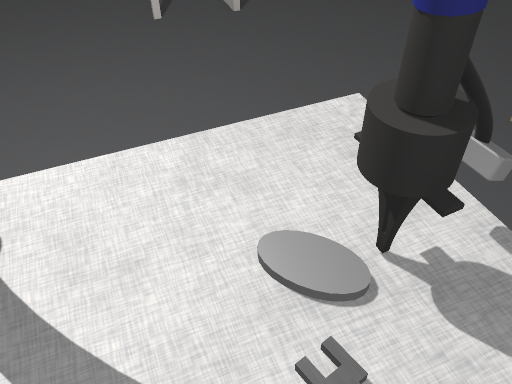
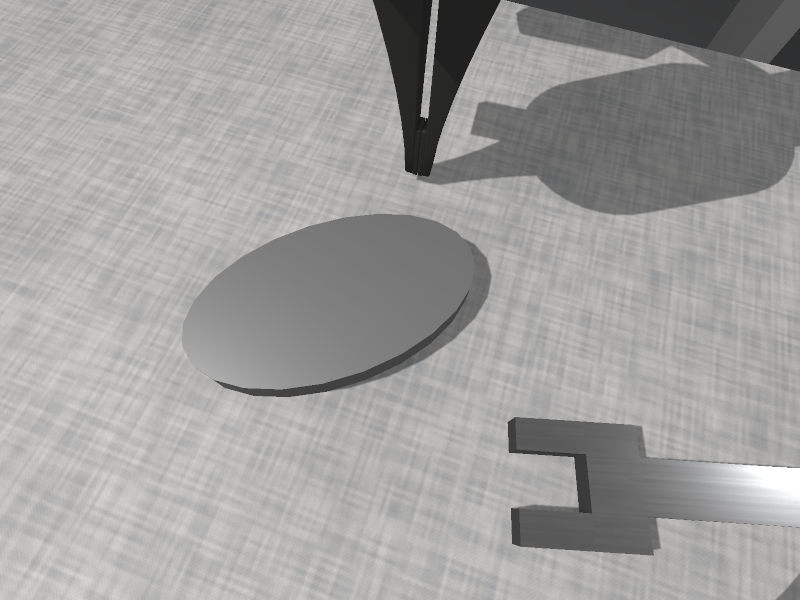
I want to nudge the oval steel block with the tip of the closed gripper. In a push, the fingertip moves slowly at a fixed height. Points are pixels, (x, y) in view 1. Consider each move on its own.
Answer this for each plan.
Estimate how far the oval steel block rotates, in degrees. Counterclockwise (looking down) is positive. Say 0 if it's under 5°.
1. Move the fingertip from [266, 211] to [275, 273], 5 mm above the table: 35
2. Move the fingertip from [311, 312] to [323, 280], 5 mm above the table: 15
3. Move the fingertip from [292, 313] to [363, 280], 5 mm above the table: 24
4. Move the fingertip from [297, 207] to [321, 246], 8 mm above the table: -14
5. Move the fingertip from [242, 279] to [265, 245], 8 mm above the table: -15
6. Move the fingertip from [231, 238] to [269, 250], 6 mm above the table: 0
